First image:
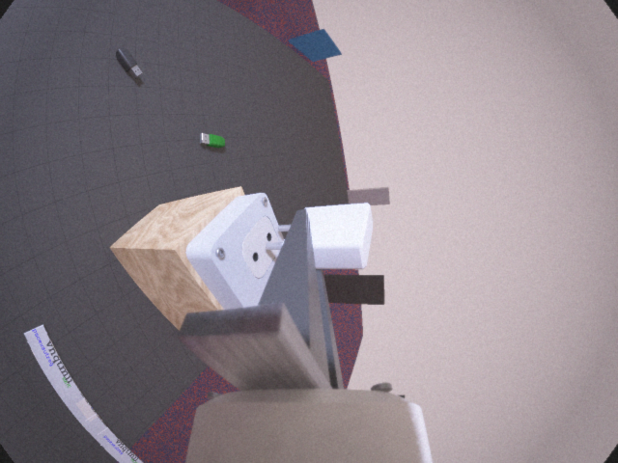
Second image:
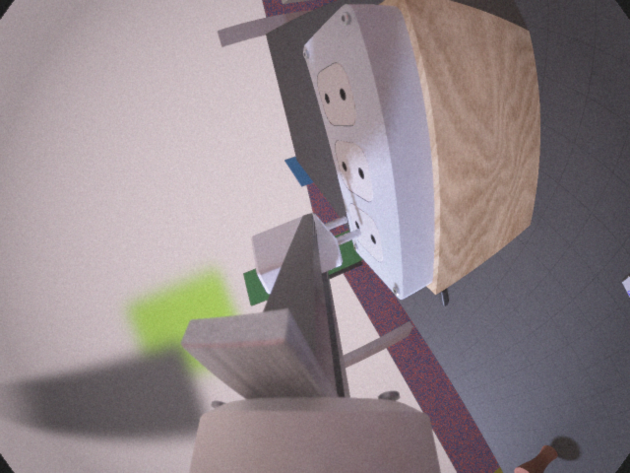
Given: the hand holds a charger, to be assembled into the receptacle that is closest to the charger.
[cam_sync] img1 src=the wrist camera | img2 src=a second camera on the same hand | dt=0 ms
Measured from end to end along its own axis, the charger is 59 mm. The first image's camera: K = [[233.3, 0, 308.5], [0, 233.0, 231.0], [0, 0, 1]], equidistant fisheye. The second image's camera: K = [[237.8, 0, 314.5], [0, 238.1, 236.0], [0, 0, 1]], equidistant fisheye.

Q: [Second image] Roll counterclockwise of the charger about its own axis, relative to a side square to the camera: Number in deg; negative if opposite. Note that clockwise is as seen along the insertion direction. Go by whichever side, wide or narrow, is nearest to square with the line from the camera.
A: -32

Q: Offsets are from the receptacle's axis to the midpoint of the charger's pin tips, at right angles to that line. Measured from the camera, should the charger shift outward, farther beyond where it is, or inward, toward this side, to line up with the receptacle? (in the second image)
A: Inward

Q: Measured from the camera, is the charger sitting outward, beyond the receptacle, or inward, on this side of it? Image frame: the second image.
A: Outward
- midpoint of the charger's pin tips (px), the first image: [273, 236]
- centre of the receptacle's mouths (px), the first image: [262, 246]
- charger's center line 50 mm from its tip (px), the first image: [351, 233]
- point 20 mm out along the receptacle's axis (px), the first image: [291, 246]
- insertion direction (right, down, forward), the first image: [-0.92, 0.04, 0.39]
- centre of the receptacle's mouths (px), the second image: [364, 231]
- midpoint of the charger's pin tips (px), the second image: [352, 225]
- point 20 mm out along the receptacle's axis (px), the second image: [332, 245]
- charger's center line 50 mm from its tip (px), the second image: [273, 257]
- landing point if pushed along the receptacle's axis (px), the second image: [356, 223]
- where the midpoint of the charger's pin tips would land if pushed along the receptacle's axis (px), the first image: [270, 236]

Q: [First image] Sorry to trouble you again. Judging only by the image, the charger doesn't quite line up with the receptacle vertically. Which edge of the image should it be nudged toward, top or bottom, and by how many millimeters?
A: Bottom, 5.9 mm

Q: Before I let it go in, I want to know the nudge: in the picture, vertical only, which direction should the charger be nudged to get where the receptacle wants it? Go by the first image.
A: Down
